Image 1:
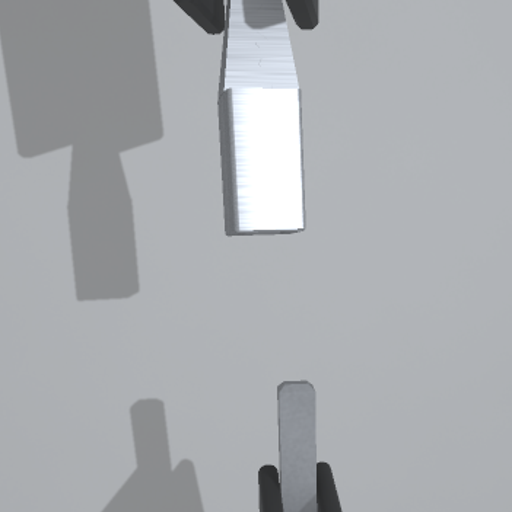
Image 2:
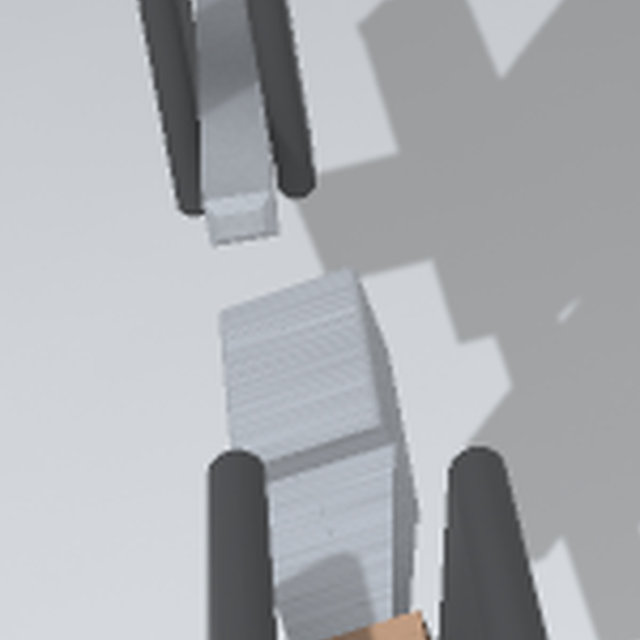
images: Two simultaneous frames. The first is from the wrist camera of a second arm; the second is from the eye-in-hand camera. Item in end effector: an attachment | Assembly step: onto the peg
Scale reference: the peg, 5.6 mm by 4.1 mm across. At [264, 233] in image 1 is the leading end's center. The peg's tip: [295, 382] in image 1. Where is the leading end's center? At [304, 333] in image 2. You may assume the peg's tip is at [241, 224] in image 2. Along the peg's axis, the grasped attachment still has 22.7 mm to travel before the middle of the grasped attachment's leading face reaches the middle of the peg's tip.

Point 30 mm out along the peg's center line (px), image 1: [291, 179]
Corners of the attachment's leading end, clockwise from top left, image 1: [224, 236], [235, 233], [307, 230], [291, 234]
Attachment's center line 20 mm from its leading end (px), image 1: [257, 84]
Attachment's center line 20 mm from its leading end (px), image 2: [329, 512]
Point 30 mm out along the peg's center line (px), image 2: [253, 416]
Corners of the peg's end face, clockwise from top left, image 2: [216, 216], [261, 209], [265, 231], [221, 239]
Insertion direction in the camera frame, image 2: [-0.06, -0.48, 0.88]
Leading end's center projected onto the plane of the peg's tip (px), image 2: [289, 196]
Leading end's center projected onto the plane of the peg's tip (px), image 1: [269, 386]
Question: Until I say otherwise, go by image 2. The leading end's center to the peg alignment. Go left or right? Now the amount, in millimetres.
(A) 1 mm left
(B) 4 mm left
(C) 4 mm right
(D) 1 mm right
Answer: B
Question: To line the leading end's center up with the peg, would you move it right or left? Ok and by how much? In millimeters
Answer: Left, 4 mm
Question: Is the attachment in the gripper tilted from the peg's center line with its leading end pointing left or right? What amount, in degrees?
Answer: Left, 1.1°
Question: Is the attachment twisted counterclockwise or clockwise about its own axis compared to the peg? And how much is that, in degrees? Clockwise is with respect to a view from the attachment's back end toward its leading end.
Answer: Counterclockwise, 10.0°
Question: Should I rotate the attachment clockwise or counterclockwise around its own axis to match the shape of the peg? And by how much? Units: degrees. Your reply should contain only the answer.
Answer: Clockwise, 10.0°
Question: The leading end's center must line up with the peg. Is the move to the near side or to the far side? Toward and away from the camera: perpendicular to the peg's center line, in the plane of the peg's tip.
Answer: Far side
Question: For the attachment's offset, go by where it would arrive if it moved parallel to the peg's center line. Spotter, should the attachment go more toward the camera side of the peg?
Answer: No
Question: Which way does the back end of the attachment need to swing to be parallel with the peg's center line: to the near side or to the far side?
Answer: Near side
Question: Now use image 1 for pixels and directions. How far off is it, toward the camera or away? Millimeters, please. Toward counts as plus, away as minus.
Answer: +2 mm
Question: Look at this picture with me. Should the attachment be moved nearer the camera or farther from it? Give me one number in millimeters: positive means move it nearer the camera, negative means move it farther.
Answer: -2 mm
